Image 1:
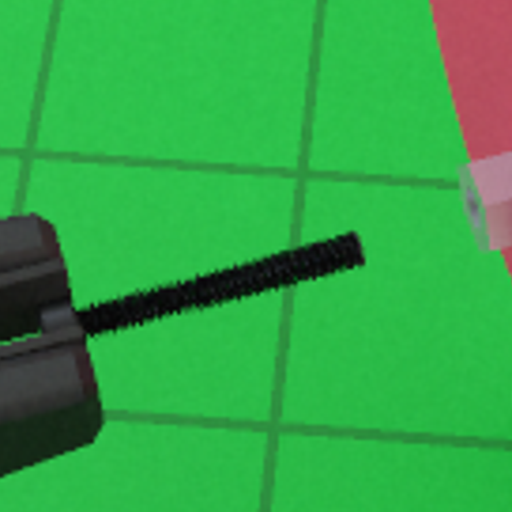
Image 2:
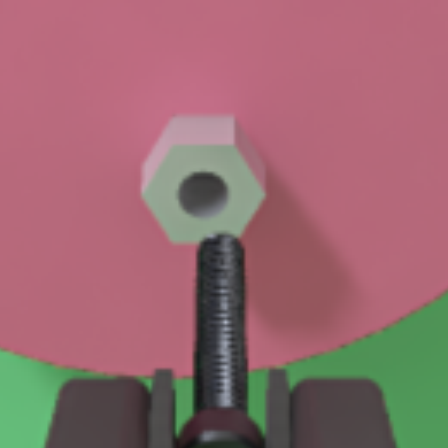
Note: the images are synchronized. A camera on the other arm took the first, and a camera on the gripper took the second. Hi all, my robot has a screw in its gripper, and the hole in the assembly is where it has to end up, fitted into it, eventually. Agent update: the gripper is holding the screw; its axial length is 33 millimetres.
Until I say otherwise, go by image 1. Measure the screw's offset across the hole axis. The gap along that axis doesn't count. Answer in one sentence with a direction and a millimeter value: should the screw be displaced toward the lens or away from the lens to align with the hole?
It should be displaced 1.4 mm away from the lens.

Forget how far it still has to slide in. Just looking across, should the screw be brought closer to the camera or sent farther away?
farther away

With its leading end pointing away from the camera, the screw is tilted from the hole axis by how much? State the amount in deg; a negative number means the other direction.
0
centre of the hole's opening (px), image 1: (473, 208)
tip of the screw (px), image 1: (359, 248)
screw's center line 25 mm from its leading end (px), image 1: (120, 313)
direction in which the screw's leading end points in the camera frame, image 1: [0.95, -0.24, 0.20]
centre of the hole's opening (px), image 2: (203, 195)
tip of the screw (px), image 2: (220, 252)
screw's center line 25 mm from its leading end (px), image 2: (220, 411)
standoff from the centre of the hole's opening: 12.8 mm
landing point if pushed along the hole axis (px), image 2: (220, 186)
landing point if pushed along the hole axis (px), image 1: (478, 215)
